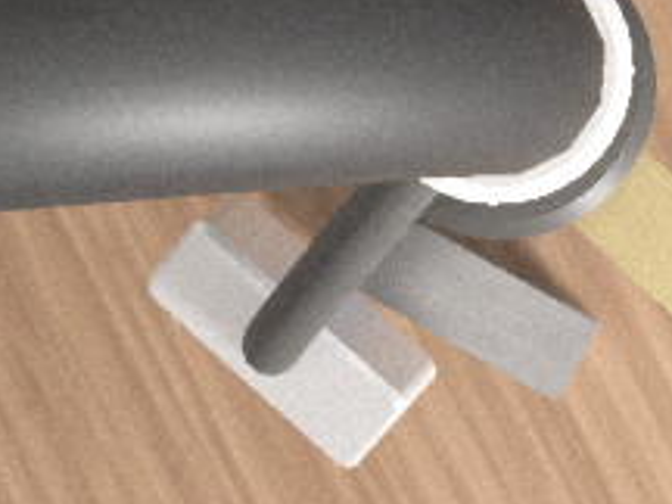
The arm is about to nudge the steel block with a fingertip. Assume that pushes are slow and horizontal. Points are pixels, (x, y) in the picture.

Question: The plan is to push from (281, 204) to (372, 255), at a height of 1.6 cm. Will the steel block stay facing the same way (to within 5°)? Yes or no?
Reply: Yes
